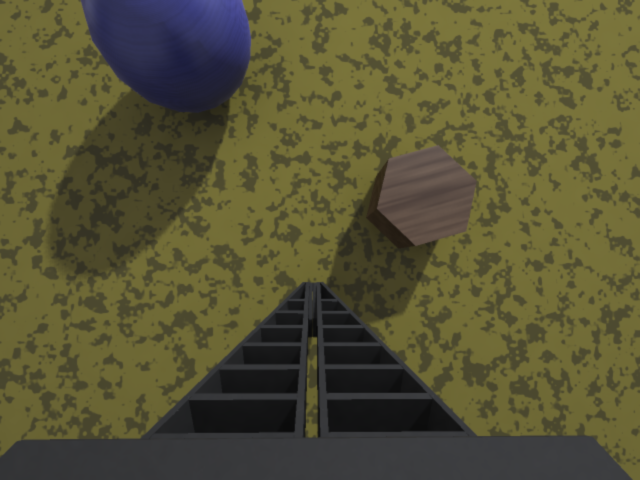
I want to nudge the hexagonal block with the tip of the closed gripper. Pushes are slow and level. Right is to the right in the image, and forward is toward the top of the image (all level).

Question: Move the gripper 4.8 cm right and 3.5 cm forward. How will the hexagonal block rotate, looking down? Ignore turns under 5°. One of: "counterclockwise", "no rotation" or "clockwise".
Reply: counterclockwise

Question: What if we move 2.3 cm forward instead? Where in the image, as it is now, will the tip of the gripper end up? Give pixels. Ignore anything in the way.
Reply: (313, 246)
